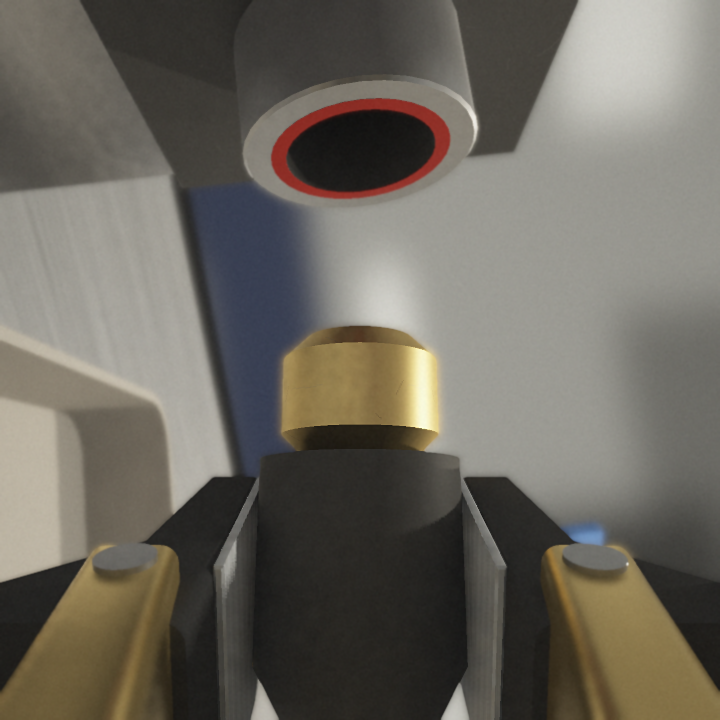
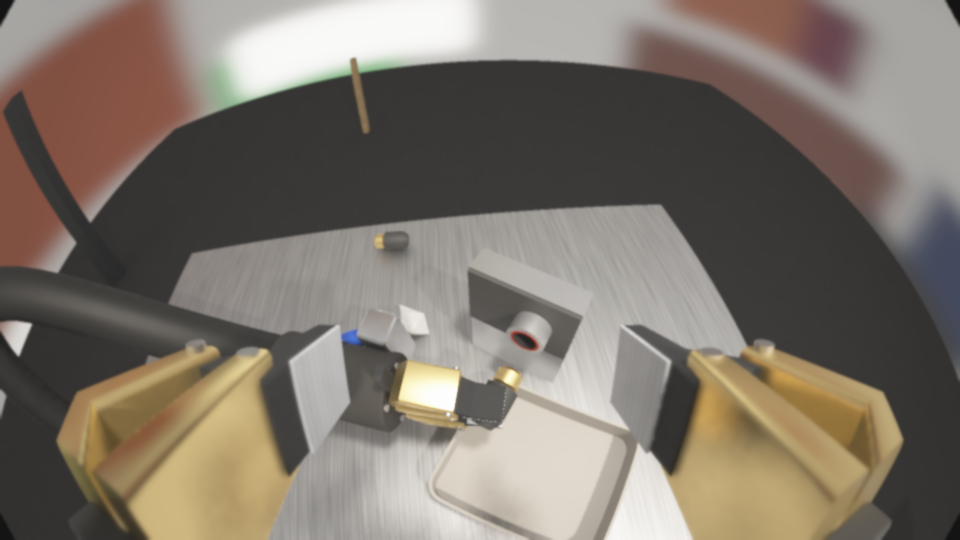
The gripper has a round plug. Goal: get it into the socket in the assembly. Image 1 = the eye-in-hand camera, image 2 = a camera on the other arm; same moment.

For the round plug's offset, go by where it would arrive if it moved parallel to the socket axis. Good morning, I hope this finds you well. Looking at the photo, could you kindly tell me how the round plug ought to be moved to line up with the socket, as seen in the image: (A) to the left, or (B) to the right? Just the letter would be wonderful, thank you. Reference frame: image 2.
A
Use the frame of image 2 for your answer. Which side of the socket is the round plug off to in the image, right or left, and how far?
Right, 3.0 mm
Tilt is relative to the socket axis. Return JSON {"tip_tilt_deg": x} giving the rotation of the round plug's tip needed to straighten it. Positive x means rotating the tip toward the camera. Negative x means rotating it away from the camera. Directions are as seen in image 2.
{"tip_tilt_deg": -7}
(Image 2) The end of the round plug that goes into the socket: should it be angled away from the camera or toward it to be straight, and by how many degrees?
Away from the camera, 7°
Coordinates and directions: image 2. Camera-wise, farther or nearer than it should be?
Farther
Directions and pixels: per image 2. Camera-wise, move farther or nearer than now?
Nearer
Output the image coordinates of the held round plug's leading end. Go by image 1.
(360, 340)
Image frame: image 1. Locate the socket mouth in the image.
(361, 155)
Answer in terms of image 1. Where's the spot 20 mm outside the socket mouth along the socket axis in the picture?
(382, 309)
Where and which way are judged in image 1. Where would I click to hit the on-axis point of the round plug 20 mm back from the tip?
(360, 514)
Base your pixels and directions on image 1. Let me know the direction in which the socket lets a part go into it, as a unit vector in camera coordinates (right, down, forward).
[-0.12, -0.96, 0.23]
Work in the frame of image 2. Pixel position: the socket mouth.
(524, 341)
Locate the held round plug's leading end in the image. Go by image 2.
(512, 370)
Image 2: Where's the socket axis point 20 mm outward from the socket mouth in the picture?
(511, 364)
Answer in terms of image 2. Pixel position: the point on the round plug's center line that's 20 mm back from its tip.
(498, 396)
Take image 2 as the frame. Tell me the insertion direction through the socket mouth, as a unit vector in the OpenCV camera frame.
[0.50, -0.66, 0.56]
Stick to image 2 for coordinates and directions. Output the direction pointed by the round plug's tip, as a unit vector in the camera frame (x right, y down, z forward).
[0.50, -0.73, 0.47]
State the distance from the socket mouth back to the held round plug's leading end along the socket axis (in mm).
22.7 mm
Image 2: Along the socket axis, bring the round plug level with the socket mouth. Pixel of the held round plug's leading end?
(527, 344)
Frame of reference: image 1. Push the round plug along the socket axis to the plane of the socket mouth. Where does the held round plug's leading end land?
(338, 168)
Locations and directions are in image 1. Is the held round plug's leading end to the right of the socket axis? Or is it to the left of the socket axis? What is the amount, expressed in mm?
left, 3.0 mm
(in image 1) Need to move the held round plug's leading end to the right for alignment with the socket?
yes
